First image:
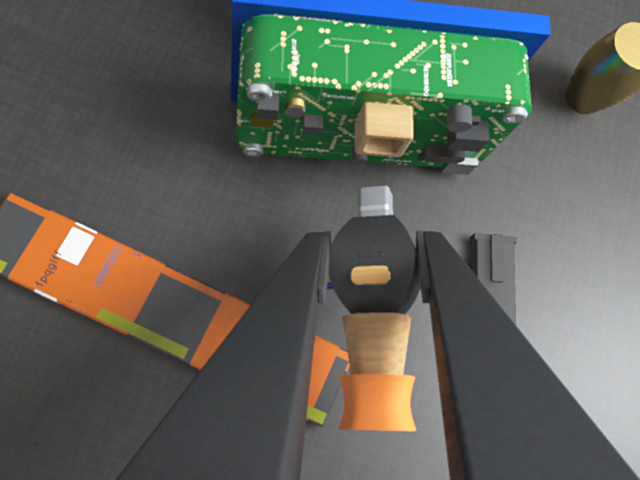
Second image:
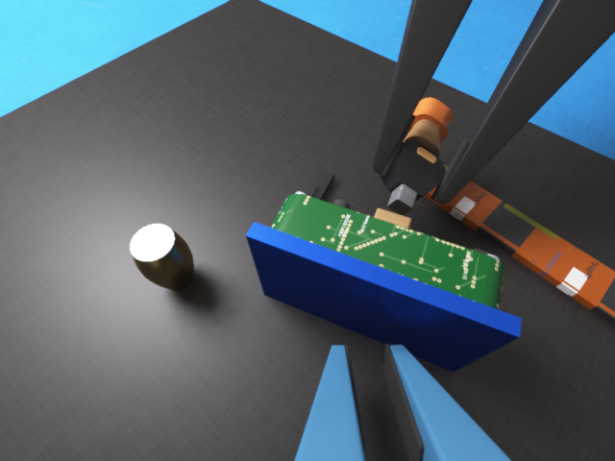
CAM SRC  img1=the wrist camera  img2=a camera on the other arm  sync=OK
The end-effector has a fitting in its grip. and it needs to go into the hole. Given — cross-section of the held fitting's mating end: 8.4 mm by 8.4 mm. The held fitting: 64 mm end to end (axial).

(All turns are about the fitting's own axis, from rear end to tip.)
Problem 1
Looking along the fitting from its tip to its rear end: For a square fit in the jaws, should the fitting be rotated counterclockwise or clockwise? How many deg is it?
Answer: Counterclockwise, 11°

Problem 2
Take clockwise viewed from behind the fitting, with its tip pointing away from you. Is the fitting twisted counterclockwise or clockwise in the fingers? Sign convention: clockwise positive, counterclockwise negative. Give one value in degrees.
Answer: -11
